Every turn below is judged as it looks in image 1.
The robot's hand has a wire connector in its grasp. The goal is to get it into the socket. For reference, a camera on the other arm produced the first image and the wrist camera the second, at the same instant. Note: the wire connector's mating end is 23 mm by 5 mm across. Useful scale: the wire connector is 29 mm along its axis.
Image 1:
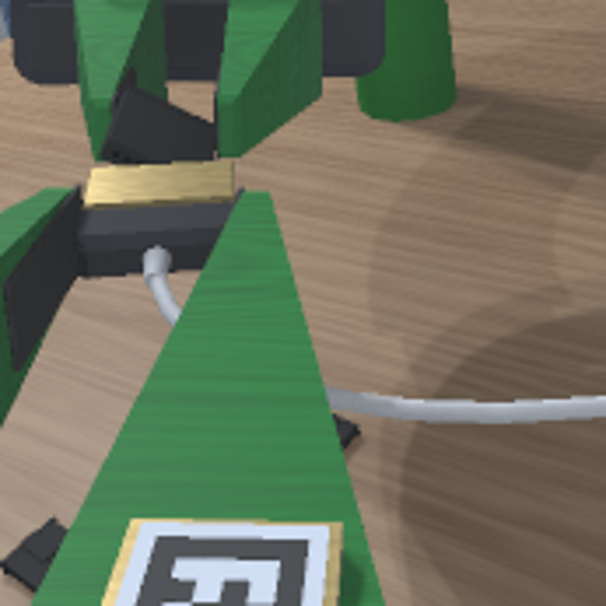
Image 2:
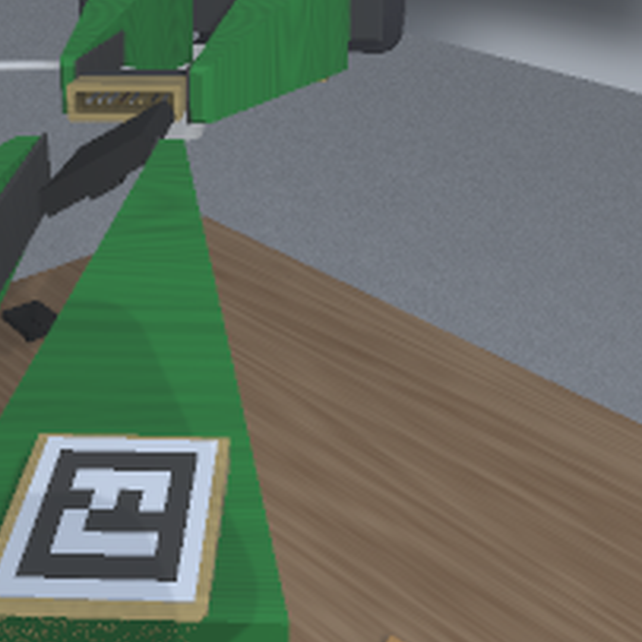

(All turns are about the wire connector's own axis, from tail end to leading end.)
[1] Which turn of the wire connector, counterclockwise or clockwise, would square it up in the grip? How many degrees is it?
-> 31° counterclockwise
